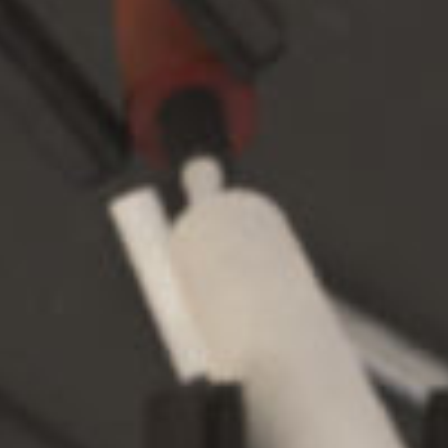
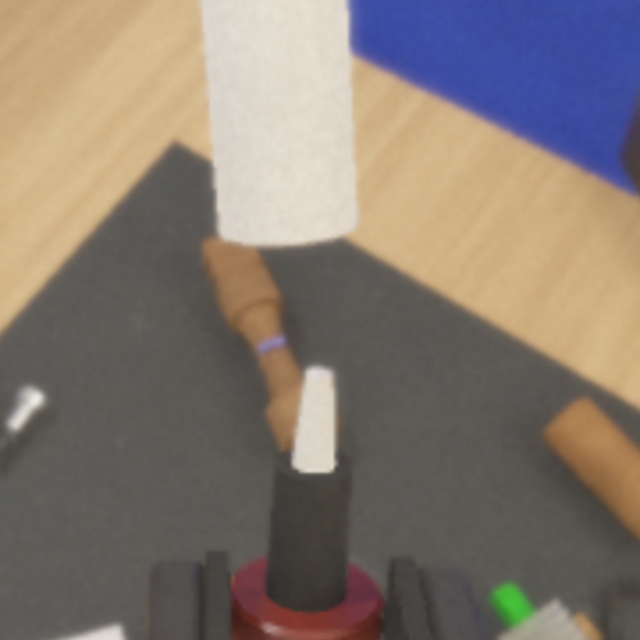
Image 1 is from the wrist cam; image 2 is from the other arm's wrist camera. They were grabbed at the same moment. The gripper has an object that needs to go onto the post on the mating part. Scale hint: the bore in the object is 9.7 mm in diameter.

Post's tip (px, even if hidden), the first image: [209, 219]
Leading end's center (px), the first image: [227, 244]
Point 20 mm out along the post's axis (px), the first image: [227, 324]
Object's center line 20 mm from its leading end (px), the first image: [279, 362]
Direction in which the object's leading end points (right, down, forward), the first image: [-0.18, -0.45, 0.87]
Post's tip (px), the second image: [319, 373]
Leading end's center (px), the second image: [288, 231]
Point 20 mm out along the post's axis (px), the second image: [332, 170]
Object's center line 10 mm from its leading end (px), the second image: [281, 117]
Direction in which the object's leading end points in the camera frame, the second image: [0.09, 0.95, 0.30]
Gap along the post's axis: 15.7 mm
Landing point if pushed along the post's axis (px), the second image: [279, 393]
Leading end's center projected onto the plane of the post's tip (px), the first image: [212, 166]
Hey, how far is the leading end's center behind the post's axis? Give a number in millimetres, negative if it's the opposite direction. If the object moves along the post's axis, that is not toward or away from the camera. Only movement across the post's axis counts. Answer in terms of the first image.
-6.4
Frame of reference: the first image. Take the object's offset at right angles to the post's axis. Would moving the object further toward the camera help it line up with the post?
No
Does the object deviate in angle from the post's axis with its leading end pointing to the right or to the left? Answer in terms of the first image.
Left
